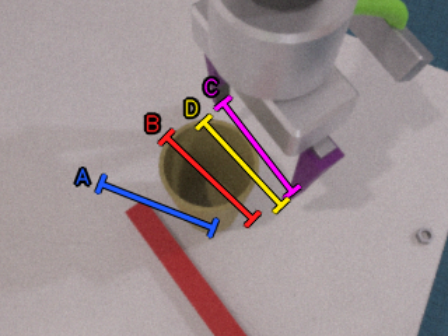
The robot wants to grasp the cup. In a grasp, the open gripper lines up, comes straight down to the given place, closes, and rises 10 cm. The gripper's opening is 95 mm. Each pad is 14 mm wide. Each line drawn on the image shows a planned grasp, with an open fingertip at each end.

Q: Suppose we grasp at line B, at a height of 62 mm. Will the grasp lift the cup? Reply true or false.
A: true
